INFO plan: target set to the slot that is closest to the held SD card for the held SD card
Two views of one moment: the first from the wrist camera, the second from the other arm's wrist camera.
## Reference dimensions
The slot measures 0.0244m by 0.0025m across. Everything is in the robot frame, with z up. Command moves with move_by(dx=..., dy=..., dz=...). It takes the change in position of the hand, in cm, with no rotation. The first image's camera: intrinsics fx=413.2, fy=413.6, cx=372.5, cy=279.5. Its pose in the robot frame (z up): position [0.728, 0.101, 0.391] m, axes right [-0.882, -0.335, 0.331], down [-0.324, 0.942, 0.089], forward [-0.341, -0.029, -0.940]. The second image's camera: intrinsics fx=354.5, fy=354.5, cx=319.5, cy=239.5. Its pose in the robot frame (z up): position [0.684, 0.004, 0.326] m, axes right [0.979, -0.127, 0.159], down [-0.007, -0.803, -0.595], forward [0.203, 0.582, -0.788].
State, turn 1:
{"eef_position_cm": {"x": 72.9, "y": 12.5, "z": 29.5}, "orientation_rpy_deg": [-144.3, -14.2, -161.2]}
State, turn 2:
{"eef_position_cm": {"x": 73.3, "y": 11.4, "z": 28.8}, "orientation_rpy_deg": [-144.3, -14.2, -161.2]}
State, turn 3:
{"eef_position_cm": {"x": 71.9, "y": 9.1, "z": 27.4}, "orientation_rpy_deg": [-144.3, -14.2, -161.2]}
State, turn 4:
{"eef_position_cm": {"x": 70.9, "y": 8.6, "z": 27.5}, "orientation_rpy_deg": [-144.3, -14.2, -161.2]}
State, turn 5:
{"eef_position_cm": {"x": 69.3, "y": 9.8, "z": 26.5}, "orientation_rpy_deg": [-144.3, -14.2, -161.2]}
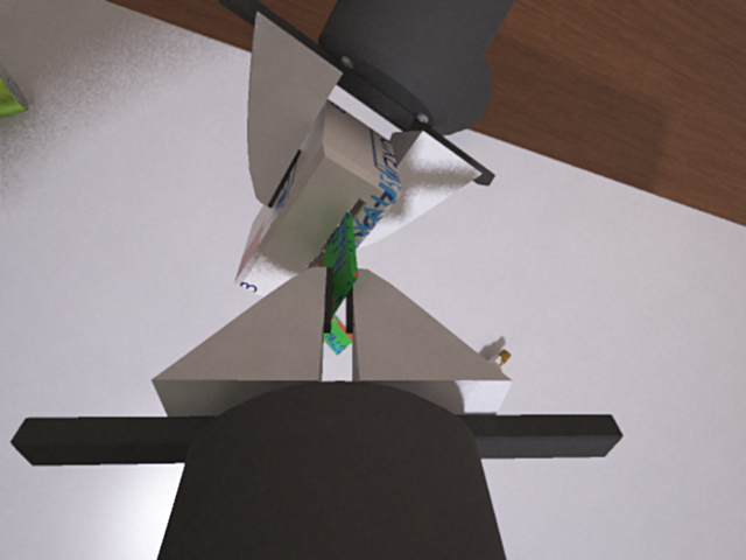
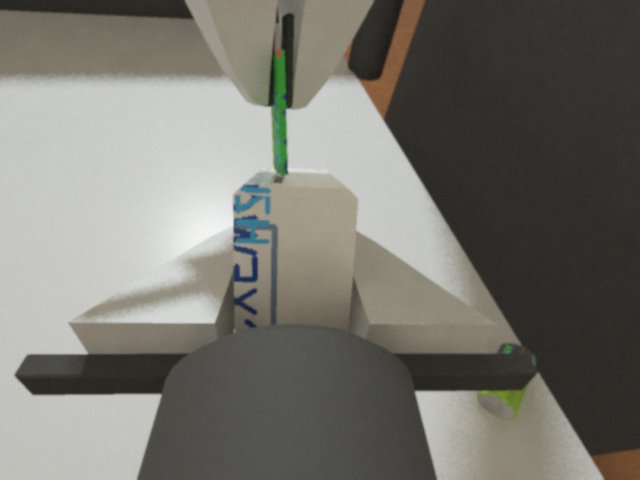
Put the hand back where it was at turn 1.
move_by(dx=3.6, dy=2.7, dz=3.0)
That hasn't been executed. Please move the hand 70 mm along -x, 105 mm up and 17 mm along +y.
move_by(dx=-7.0, dy=1.7, dz=10.5)
